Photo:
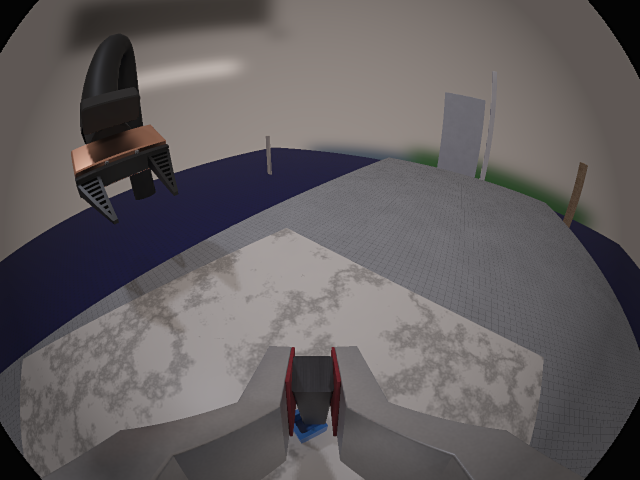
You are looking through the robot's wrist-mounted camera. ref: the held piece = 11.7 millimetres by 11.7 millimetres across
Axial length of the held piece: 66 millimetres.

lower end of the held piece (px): (314, 414)
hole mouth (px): (306, 420)
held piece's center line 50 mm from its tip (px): (313, 389)
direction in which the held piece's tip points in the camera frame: [0.01, 0.82, 0.57]
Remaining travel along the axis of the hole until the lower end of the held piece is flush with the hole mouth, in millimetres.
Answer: Can't tell exactly from nearly end-on: probably 6 to 21 mm. A side view would help.
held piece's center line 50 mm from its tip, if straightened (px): (315, 380)
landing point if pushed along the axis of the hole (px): (314, 417)
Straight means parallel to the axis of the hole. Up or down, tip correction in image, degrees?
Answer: Down 4°
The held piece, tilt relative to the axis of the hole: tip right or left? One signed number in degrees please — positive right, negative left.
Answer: 1
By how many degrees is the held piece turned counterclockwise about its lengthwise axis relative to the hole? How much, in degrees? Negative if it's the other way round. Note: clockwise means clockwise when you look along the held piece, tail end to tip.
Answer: -31
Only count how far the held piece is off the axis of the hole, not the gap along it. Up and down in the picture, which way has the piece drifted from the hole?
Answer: Up
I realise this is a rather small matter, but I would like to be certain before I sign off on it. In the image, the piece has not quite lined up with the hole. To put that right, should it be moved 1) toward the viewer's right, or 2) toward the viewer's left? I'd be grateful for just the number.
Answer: 2
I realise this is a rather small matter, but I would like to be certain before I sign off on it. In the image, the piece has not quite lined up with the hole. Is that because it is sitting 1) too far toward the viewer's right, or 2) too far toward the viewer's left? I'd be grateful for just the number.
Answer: 1
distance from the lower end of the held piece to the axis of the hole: 5 mm
